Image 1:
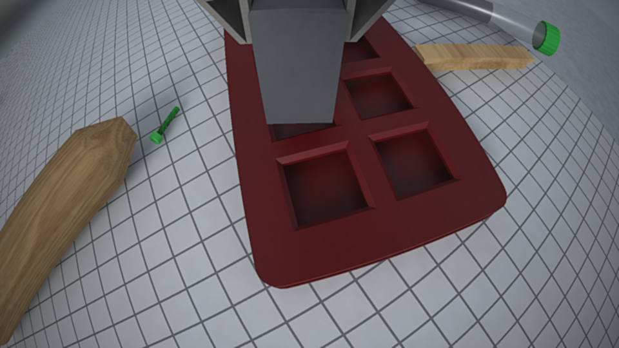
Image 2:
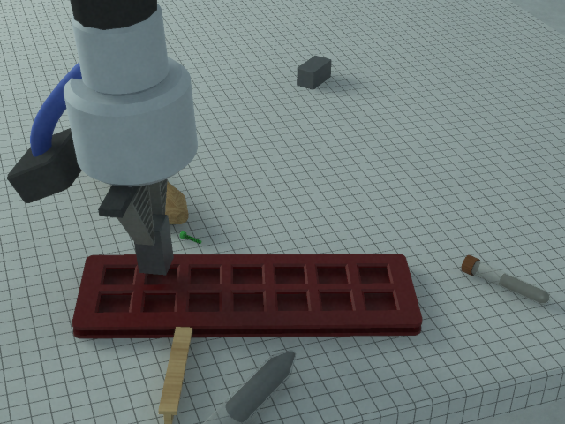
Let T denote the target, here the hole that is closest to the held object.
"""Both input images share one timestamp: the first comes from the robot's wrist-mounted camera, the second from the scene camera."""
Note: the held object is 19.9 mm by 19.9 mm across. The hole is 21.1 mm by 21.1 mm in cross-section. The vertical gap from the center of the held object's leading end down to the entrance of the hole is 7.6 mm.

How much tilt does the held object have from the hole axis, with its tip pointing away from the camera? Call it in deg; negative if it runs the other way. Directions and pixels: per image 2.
3

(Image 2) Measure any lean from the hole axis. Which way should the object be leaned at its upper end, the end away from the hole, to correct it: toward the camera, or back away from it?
Back away from it

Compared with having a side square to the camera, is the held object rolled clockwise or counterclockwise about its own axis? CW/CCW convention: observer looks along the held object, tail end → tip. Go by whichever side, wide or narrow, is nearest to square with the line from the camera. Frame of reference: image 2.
clockwise

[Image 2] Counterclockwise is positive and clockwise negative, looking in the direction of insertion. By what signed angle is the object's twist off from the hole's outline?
-13°

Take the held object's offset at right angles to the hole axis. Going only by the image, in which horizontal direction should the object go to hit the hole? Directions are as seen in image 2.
Rightward

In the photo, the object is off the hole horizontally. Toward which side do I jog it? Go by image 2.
The right side

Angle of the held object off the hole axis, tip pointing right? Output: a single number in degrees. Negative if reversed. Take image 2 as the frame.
4

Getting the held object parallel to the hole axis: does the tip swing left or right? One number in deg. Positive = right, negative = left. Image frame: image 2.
-4
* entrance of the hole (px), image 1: x=298, y=107
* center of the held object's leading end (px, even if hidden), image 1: x=299, y=99
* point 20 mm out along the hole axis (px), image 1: x=293, y=63
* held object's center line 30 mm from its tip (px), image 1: x=297, y=22
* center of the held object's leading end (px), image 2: x=156, y=265
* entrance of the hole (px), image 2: x=162, y=274
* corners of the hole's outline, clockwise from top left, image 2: x=148, y=265, x=177, y=265, x=176, y=283, x=146, y=283
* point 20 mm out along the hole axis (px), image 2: x=161, y=251
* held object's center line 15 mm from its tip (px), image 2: x=154, y=249
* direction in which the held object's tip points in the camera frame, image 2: [0.04, 0.80, 0.59]
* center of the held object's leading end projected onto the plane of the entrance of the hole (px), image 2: x=157, y=274
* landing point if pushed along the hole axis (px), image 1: x=301, y=114

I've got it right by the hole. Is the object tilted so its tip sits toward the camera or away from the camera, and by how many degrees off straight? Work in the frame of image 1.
Tip away from the camera, 3°
